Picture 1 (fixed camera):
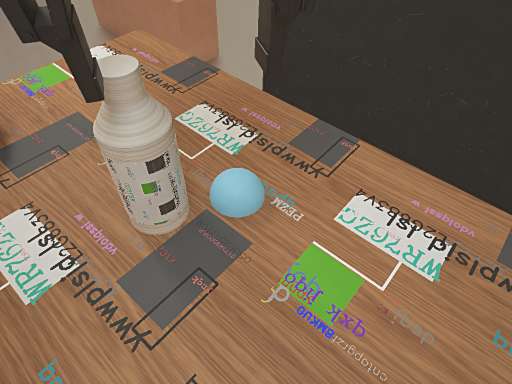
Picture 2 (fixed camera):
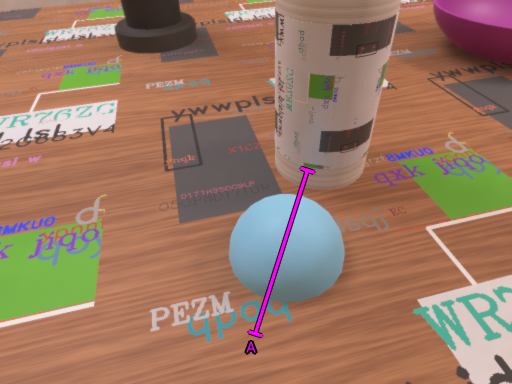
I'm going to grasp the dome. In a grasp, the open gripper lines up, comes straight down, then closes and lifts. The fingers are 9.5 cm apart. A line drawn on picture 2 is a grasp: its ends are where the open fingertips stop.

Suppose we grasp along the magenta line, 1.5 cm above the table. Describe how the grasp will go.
A finger hits the bottle on the way in.
